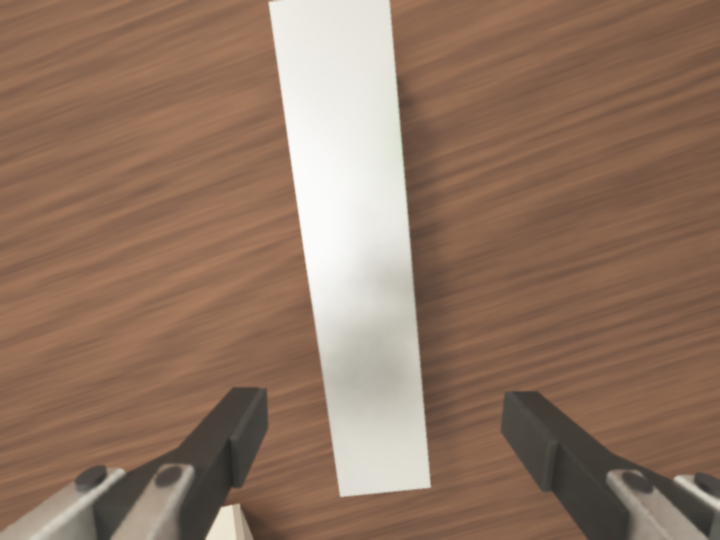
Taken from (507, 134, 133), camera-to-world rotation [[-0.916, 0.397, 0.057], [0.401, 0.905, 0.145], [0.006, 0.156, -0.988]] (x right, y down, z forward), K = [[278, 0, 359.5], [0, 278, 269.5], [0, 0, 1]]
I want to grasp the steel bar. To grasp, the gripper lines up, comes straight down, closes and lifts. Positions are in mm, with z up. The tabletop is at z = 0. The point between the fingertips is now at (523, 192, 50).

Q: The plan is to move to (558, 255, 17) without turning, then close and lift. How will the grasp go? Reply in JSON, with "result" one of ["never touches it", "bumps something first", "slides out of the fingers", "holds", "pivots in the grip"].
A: {"result": "never touches it"}
